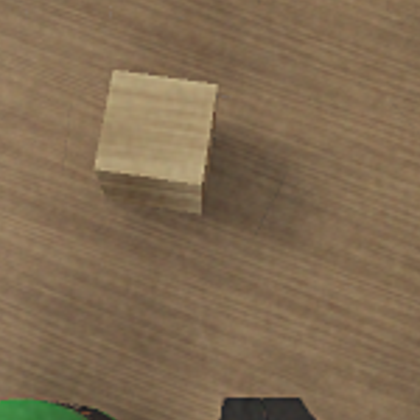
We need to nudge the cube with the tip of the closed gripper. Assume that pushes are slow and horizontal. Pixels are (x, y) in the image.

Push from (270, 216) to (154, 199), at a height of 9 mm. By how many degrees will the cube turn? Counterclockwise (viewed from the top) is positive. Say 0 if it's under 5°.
-40
